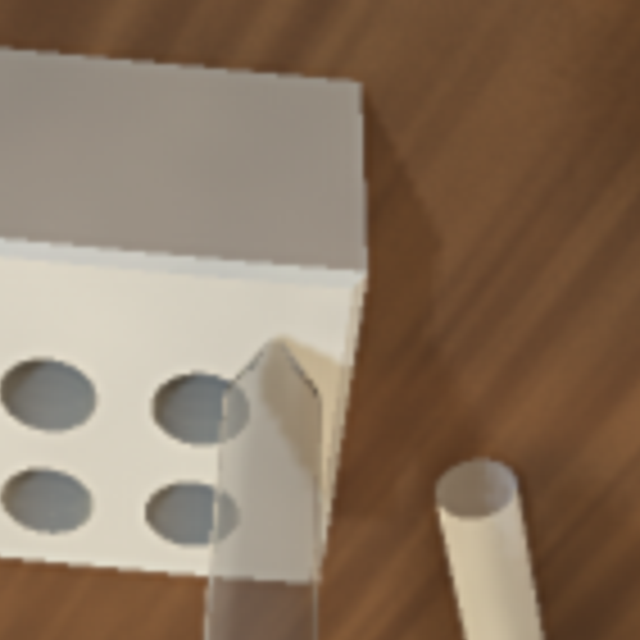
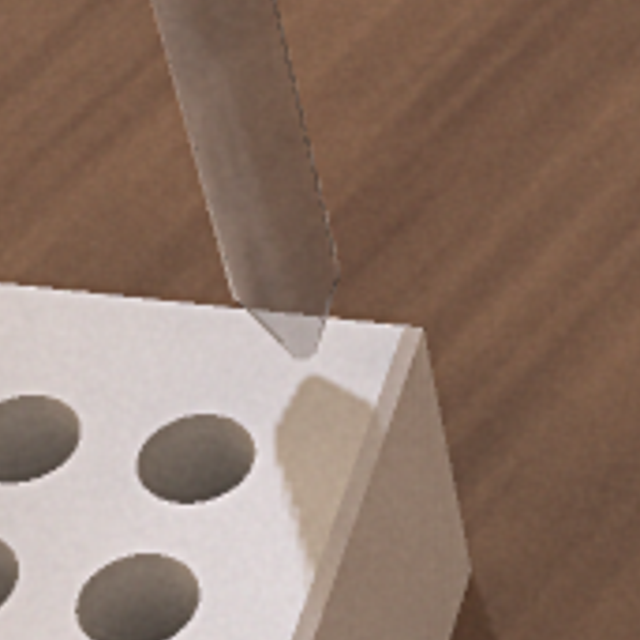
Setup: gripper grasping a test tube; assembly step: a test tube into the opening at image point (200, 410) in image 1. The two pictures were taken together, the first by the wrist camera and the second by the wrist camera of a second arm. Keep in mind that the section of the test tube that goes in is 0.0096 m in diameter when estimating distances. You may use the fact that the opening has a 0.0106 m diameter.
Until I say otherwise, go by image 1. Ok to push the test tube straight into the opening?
No. Shift the test tube 7.4 mm left and 11.4 mm away from the camera. Then push it straight in.
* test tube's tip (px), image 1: (275, 348)
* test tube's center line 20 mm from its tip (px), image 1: (268, 485)
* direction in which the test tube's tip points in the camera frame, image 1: [-0.02, -0.48, 0.88]
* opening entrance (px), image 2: (196, 458)
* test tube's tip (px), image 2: (303, 350)
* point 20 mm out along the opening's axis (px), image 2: (145, 294)
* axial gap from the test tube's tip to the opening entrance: 2.5 mm
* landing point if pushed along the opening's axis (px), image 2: (308, 370)
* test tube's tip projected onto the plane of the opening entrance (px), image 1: (275, 332)
